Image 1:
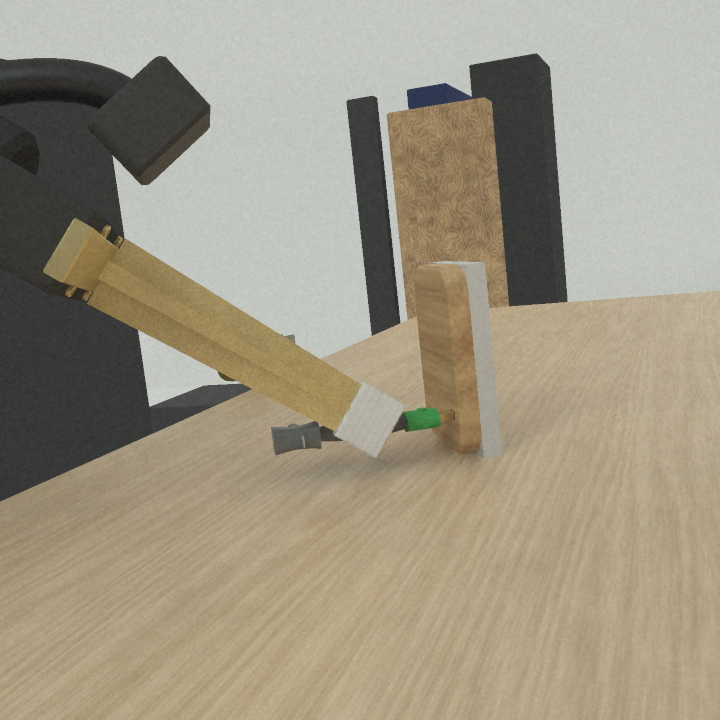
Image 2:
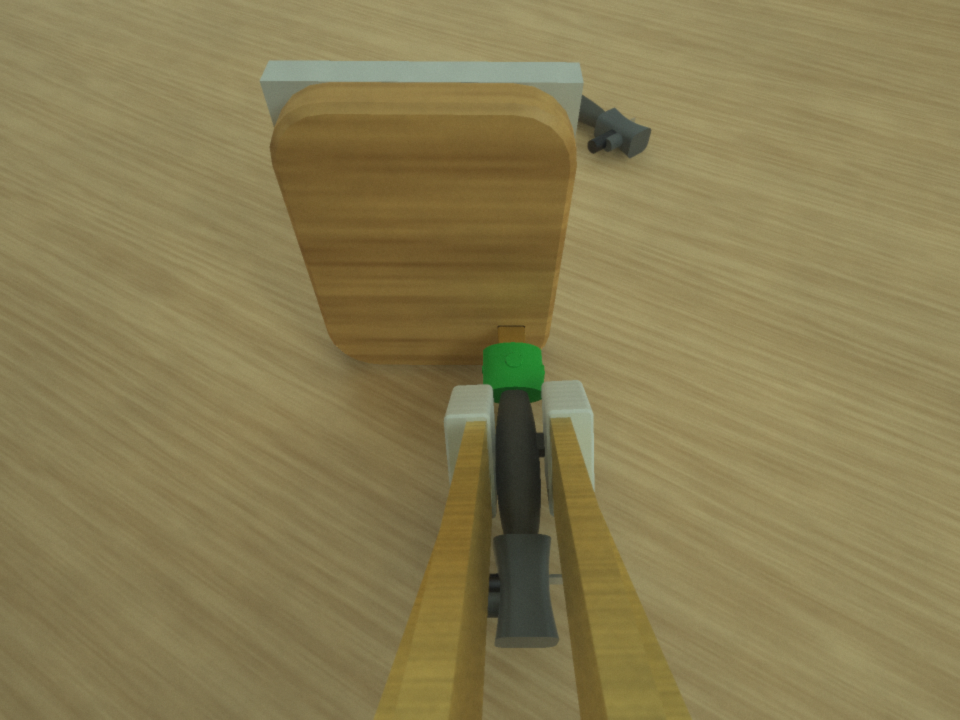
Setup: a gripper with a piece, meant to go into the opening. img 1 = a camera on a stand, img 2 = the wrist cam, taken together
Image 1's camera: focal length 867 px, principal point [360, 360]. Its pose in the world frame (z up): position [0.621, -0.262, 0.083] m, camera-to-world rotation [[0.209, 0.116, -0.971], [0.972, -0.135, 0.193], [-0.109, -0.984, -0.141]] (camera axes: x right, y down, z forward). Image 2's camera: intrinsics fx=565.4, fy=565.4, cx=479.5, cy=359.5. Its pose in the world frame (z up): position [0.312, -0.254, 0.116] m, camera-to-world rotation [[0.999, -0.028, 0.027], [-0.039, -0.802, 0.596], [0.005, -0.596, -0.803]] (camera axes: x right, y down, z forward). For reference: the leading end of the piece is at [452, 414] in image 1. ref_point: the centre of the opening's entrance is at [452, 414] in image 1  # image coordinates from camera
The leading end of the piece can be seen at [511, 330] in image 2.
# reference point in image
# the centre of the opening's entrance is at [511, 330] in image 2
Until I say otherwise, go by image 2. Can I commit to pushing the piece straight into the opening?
Yes. It's lined up and straight, so push it straight in.
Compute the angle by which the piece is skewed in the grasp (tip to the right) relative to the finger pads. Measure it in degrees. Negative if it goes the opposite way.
0
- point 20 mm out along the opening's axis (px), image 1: [399, 422]
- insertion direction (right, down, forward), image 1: [0.98, -0.13, 0.15]
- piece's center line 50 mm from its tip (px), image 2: [521, 546]
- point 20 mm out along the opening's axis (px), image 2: [513, 403]
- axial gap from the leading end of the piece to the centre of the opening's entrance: 0.2 mm
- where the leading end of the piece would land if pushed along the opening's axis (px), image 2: [511, 330]
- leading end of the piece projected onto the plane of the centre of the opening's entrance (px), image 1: [452, 414]
